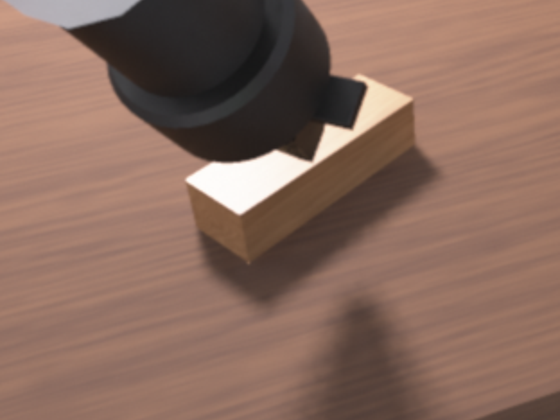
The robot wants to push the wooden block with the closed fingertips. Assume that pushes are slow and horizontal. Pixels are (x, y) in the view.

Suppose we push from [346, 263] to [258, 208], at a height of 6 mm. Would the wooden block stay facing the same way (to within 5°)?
No
